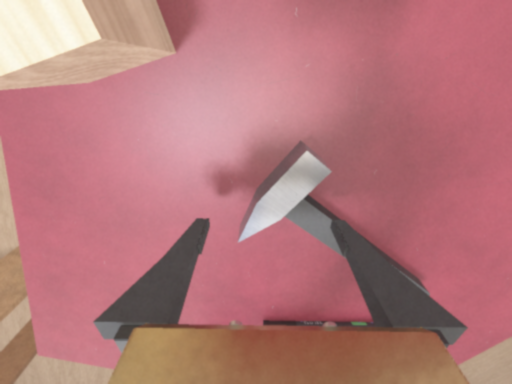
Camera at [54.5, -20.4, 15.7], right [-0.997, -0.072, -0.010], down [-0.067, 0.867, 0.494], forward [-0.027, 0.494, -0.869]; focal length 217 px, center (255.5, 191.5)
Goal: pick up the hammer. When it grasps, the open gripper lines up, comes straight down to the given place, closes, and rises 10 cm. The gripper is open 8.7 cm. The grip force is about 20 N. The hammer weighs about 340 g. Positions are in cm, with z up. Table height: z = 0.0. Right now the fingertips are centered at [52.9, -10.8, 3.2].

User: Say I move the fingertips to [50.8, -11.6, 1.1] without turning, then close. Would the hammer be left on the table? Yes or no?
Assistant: No
